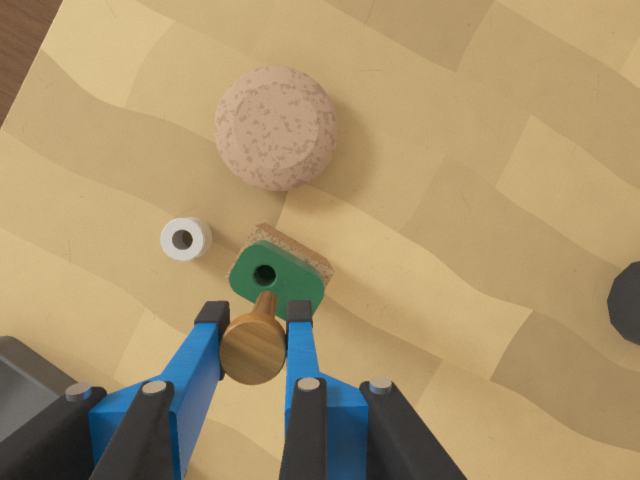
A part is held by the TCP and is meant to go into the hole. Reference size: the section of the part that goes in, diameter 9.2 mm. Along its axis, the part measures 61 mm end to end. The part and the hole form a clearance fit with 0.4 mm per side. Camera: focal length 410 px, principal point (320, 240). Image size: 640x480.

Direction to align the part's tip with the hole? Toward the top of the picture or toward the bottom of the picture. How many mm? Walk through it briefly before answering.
Tip at (267, 301), hole at (264, 275)
Gap along the axis ≈ 6.2 mm
Pushed straight in, it lands at (268, 298)
Its miss has a component of 22.4 px toward the bottom of the picture
Scale that way ≈ 2.19 px/mm
Offset = 22.4 / 2.19 = 10.2 mm
Answer: Up, 10.2 mm
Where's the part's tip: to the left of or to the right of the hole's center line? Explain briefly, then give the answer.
Tip at (267, 301), hole at (264, 275)
Gap along the axis ≈ 6.2 mm
Pushed straight in, it lands at (268, 298)
Its miss has a component of 3.3 px to the right
Scale that way ≈ 2.22 px/mm
Offset = 3.3 / 2.22 = 1.5 mm
Answer: Right
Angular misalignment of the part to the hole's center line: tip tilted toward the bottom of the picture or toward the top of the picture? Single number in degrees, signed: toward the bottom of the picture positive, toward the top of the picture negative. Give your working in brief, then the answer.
Tip at (267, 301)
50 mm back along its center line: (256, 340)
If it were straight, that would be at (255, 334)
The difference has a component of 5.8 px toward the bottom of the picture
At about 3.09 px/mm, that's 5.8 / 3.09 = 1.9 mm
Its tail end leans asin(1.9 / 50) = 2° that way, so its tip points toward the top of the picture
Answer: -2
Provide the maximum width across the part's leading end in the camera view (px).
21 px
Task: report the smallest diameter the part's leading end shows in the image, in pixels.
20 px
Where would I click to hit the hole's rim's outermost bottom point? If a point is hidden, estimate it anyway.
(264, 286)
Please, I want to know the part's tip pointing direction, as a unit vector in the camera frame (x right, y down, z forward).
[-0.06, -0.10, 0.99]
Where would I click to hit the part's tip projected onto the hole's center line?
(263, 278)
